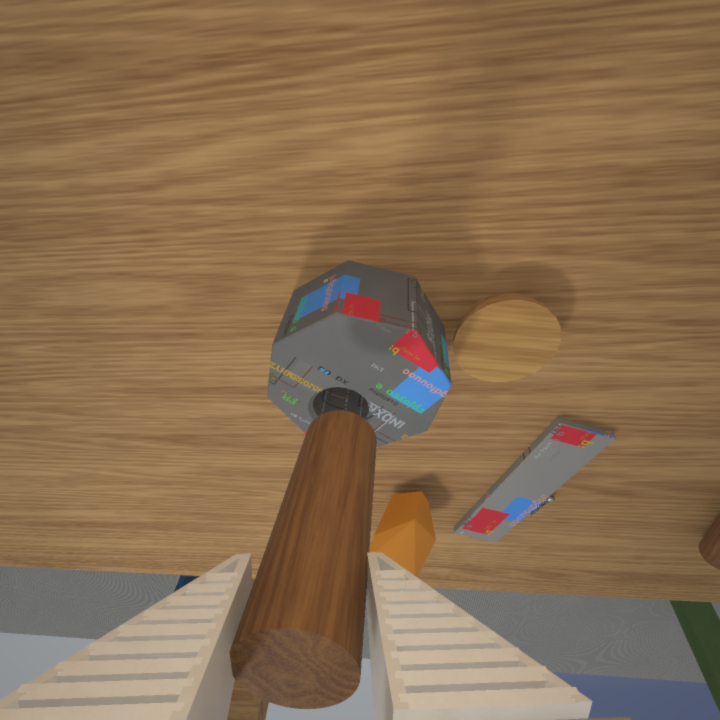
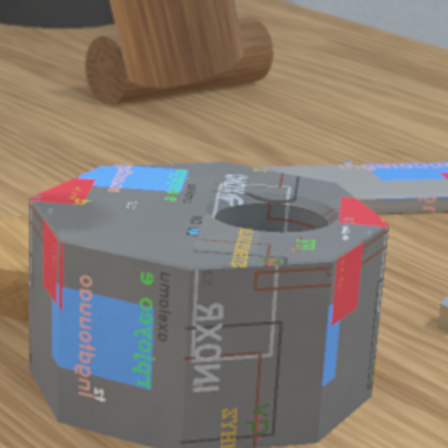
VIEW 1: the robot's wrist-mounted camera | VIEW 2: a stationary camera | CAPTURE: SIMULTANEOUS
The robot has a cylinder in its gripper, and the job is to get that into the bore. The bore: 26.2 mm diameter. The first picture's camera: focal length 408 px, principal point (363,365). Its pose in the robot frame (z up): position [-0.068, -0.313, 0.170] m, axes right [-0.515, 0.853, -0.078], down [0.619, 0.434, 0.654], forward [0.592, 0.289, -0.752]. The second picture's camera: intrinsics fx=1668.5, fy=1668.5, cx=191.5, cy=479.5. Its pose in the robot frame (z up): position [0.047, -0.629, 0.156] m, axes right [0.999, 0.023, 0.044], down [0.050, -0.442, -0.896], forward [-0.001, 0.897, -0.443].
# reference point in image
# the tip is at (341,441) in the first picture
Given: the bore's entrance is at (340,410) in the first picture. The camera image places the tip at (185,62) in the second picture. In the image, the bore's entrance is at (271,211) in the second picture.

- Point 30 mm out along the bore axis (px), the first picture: (331,465)
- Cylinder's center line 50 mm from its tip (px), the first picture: (317,557)
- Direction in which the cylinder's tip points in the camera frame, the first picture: [0.07, -0.41, 0.91]
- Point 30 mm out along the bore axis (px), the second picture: (280,80)
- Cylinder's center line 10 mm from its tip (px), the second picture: (176,17)
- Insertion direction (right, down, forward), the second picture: [-0.04, 0.90, 0.44]
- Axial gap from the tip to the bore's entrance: 34.4 mm
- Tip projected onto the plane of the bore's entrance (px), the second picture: (179,215)
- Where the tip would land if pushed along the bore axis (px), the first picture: (350,376)
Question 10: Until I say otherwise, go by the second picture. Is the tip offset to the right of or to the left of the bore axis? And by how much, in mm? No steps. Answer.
Left, 21.0 mm
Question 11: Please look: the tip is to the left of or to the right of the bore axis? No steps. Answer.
Left
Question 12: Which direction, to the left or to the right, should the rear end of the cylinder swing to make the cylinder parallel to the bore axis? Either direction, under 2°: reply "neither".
Right
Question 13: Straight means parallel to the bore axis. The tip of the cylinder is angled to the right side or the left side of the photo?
It is angled to the right side.
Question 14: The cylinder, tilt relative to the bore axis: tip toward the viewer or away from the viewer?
Away
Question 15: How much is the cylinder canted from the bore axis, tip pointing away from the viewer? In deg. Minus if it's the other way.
8.6
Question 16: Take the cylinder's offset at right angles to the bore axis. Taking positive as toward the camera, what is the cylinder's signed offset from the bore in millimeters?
+6.9 mm
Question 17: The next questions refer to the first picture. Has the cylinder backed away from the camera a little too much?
No
